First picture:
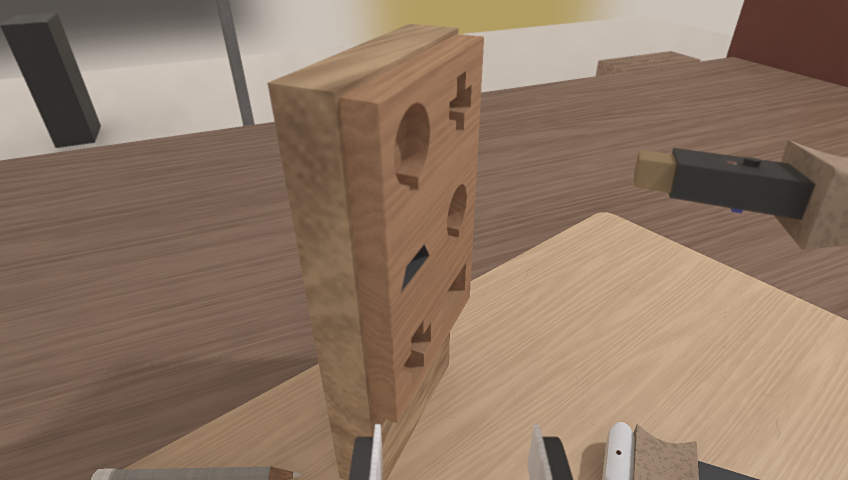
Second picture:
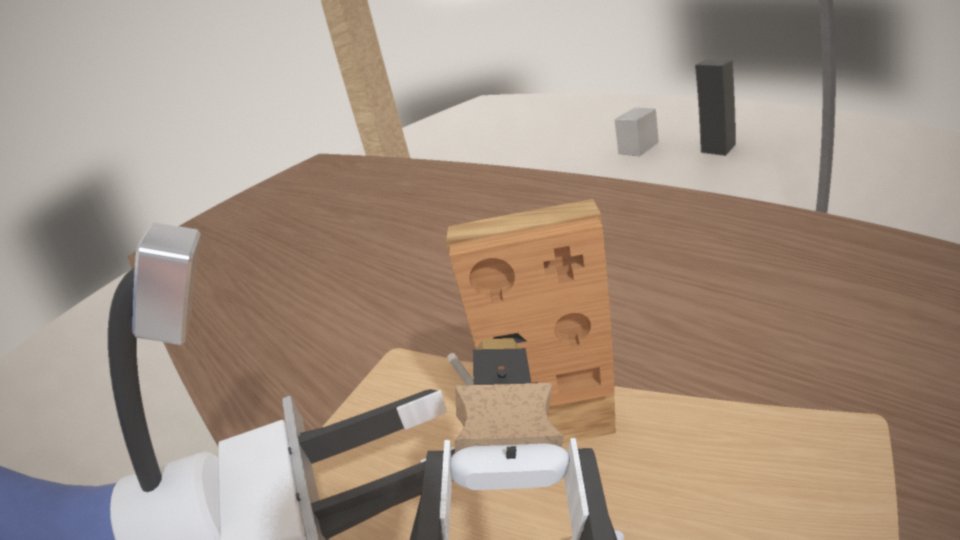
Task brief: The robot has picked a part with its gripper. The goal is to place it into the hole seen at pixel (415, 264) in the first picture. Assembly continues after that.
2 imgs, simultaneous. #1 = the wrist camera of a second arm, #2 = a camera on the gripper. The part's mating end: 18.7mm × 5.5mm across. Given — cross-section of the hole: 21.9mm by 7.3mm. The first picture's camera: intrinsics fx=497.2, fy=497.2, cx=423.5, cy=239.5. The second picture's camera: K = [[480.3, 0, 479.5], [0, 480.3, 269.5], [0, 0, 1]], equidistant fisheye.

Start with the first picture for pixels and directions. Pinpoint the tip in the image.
(636, 165)
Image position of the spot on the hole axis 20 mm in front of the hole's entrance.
(475, 280)
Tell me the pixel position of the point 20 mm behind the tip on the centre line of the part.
(734, 180)
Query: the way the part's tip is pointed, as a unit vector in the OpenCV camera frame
[-0.92, -0.21, 0.32]
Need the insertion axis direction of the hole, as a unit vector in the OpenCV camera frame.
[-0.91, -0.22, 0.35]
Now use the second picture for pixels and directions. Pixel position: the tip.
(497, 344)
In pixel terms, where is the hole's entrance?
(506, 339)
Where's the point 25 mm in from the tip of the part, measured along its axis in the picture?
(502, 388)
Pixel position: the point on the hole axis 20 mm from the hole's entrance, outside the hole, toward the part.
(508, 364)
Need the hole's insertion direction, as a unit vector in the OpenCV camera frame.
[0.00, -0.51, 0.86]
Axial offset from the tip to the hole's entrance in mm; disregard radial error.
56 mm
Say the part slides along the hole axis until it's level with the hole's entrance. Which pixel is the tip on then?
(494, 271)
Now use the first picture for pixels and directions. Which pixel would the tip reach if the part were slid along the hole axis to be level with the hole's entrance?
(415, 130)
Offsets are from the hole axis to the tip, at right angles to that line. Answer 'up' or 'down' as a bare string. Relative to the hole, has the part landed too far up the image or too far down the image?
up
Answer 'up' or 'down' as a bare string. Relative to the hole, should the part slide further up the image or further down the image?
down
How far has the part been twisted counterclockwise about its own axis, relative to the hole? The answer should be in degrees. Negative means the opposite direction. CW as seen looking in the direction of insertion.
-12.2
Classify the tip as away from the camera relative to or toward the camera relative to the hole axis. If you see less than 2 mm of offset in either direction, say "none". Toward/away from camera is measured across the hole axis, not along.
toward
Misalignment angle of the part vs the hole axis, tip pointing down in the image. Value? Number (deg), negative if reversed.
0.9
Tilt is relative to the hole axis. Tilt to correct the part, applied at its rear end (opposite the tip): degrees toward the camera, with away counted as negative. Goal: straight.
1.6°
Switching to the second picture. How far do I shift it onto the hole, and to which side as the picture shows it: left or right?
4 mm to the right
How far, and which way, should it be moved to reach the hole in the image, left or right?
4 mm right
